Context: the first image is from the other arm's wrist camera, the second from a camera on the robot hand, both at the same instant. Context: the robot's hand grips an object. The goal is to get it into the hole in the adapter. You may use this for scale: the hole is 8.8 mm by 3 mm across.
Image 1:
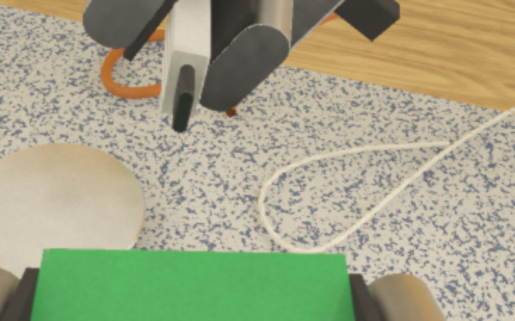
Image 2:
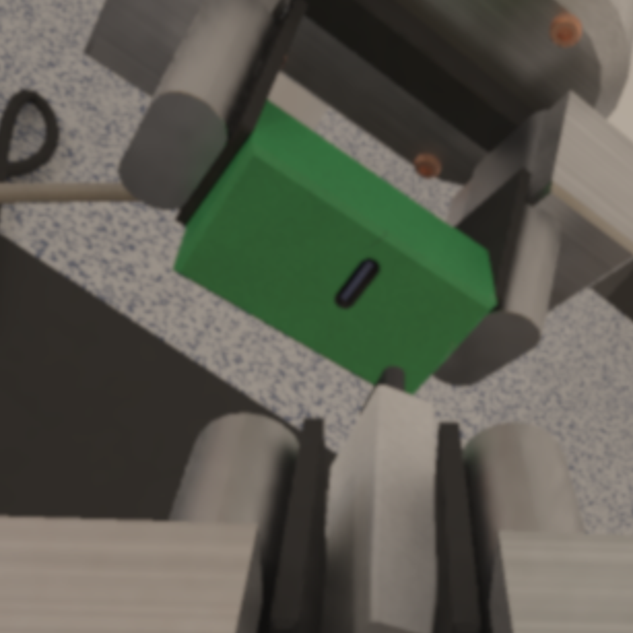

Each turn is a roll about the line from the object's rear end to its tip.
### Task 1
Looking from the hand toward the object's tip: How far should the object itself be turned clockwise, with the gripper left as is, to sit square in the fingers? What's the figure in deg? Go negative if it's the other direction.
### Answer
-23
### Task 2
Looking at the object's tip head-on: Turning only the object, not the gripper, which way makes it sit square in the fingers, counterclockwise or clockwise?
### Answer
Clockwise
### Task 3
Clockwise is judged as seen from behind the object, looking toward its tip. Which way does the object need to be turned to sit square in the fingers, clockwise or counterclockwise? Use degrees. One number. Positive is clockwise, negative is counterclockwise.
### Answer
-23
